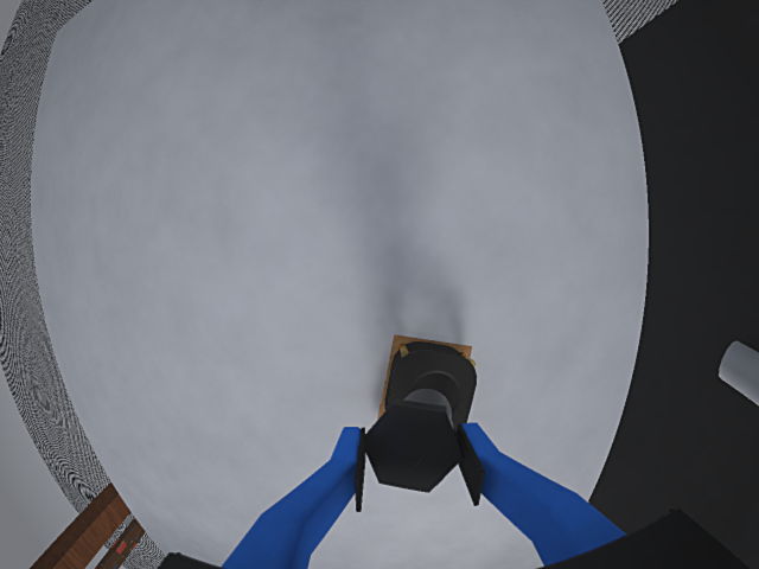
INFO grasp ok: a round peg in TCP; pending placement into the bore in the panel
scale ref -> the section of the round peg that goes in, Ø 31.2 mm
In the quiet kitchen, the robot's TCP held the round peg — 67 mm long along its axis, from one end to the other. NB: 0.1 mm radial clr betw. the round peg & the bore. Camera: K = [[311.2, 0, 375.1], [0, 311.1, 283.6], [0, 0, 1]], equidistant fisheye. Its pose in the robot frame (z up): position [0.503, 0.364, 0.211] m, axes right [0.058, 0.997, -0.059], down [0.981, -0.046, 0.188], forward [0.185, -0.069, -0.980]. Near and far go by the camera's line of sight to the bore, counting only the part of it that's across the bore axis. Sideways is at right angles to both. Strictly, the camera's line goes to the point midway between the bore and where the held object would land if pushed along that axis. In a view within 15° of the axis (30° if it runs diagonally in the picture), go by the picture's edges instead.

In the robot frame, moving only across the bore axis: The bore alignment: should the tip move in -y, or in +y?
+y
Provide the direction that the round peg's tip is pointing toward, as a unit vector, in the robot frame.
[0.37, 0.16, -0.92]
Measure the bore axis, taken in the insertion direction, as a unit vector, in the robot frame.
[0.20, -0.04, -0.98]
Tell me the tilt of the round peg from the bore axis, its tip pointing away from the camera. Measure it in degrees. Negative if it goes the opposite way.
14
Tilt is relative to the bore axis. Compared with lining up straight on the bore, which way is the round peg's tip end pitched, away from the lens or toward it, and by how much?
Away from the lens, 14°
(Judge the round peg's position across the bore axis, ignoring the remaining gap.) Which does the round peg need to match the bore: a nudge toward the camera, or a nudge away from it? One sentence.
It needs a nudge toward the camera.
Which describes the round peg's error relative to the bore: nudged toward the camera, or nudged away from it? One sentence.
It's nudged away from the camera.
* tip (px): (425, 413)
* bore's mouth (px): (435, 396)
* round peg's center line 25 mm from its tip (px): (421, 423)
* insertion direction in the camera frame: [0.03, 0.01, 1.00]
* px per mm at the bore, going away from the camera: 1.4
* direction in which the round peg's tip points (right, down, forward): [0.24, 0.18, 0.95]
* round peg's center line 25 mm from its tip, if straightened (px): (431, 431)
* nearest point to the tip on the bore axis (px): (438, 403)
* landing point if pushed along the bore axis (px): (422, 405)
